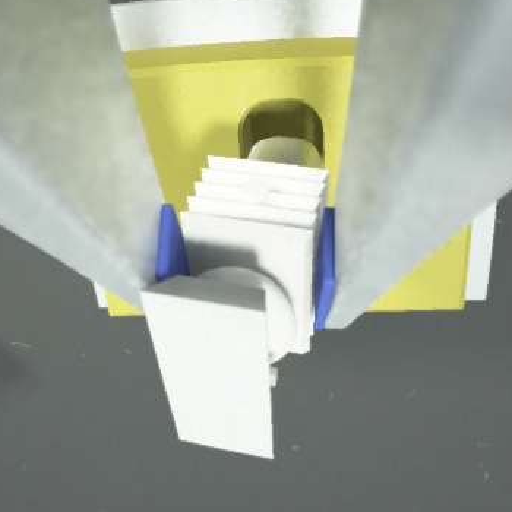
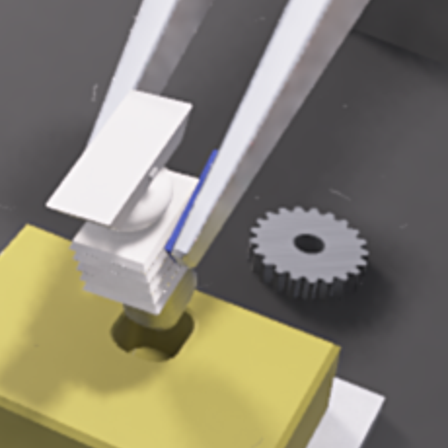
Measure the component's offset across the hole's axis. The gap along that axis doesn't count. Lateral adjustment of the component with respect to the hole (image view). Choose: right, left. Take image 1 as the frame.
Left
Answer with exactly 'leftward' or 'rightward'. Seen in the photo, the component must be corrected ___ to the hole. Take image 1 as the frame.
leftward
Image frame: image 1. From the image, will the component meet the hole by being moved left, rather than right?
Yes
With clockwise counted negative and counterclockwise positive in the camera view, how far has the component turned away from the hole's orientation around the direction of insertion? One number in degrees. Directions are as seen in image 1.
-5°
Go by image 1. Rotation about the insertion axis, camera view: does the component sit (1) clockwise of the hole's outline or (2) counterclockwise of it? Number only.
1
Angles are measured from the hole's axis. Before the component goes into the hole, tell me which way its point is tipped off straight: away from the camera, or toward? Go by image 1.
Toward
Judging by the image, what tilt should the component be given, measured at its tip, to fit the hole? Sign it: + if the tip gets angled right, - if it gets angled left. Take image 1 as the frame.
-8°
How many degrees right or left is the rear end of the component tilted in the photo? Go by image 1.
8° left.
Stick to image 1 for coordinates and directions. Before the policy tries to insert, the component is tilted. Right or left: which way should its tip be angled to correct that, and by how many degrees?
Left, 8 degrees
